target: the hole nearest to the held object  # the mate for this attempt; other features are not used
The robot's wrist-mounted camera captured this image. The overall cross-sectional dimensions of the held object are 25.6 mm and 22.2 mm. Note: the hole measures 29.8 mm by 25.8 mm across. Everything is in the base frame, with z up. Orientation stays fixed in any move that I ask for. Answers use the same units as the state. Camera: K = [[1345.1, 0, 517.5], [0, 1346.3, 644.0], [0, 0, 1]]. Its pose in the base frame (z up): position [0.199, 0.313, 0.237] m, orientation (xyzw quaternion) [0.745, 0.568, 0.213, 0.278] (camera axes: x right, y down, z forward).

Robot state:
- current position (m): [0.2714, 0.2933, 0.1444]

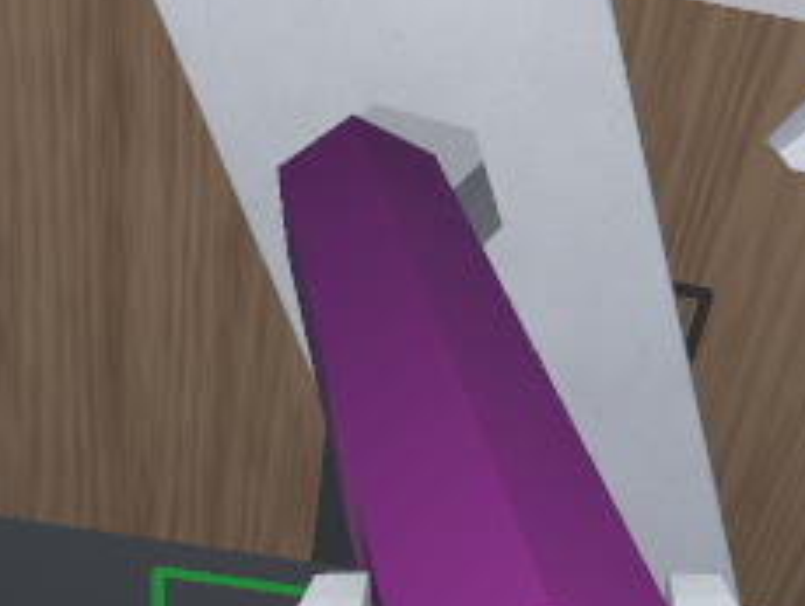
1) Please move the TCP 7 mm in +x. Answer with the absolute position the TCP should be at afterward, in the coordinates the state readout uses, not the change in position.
[0.2784, 0.2933, 0.1444]
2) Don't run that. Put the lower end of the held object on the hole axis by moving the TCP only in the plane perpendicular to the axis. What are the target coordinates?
[0.2753, 0.2986, 0.1444]
